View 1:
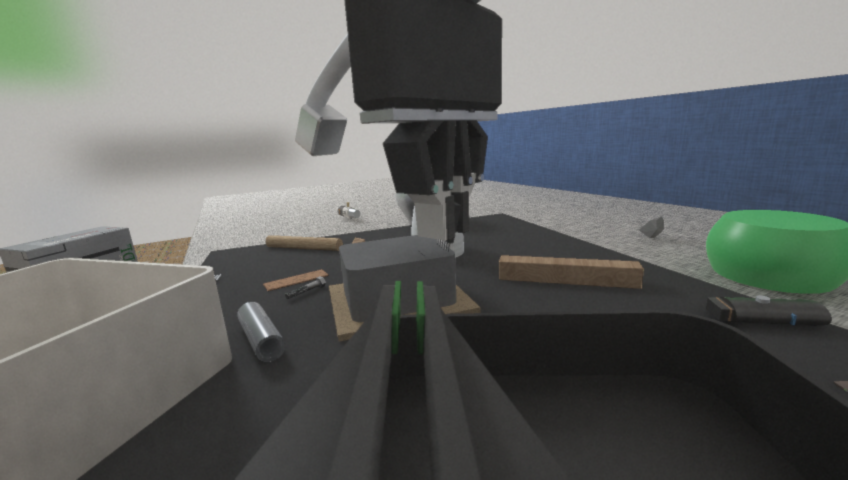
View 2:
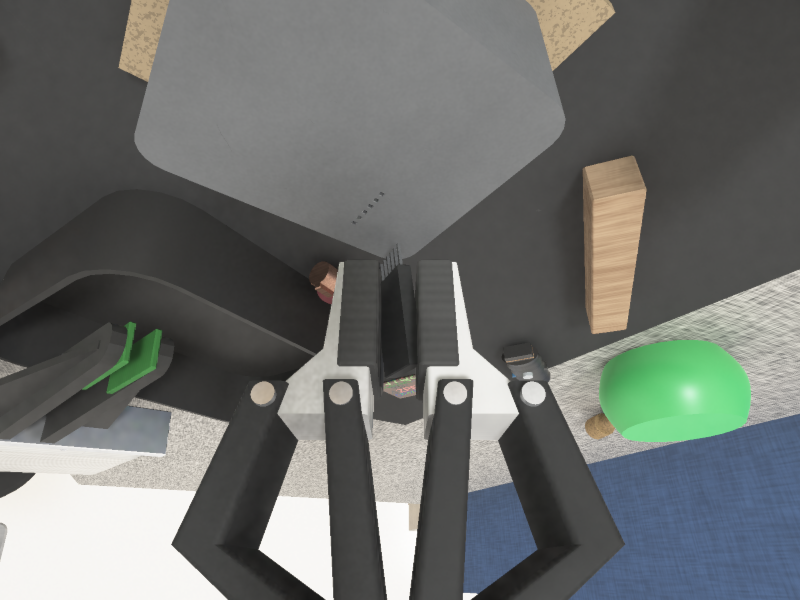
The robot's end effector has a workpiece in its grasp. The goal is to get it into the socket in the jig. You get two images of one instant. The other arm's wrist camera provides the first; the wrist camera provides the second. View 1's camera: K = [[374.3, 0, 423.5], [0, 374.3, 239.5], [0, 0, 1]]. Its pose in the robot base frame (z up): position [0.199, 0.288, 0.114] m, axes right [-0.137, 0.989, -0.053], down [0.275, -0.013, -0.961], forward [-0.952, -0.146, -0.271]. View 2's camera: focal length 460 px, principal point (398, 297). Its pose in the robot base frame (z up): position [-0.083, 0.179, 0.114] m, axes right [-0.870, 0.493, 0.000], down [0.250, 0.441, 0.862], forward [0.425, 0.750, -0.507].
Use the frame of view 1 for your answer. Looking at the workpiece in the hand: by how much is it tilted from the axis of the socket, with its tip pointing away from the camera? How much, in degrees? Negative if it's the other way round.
1
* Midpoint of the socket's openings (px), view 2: (367, 209)

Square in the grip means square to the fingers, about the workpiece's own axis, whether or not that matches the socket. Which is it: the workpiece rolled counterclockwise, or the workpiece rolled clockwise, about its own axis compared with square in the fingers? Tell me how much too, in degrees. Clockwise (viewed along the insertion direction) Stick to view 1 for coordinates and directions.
Clockwise, 22°
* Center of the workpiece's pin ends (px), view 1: (442, 248)
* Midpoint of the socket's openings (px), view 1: (421, 252)

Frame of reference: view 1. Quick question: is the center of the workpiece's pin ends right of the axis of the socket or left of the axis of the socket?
Right

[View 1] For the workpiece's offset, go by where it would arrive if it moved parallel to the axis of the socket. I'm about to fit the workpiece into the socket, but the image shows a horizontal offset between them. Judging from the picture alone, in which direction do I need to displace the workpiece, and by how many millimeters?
Left, 14.0 mm.

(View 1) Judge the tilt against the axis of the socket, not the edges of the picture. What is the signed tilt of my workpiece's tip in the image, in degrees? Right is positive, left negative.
-13°
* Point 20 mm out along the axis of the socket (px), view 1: (419, 223)
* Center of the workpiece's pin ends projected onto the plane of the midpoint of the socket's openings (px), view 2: (389, 243)

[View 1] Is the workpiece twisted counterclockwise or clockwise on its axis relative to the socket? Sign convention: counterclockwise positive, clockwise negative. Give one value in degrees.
14

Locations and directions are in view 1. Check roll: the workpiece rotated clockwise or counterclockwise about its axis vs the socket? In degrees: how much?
Counterclockwise, 14°

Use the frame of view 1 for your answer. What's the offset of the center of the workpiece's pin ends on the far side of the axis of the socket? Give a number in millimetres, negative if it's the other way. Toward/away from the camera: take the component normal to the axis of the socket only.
-4.2

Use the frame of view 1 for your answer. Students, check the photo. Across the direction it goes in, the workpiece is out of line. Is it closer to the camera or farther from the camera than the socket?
Closer
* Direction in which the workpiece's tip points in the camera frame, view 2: [-0.11, -0.94, 0.33]
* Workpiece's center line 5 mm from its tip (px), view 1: (443, 241)
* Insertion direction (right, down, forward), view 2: [0.00, -0.86, 0.51]
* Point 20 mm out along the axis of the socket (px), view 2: (364, 278)
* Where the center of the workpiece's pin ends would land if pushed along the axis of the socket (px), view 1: (442, 253)
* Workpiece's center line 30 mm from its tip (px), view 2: (402, 366)
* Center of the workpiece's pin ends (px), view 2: (389, 254)
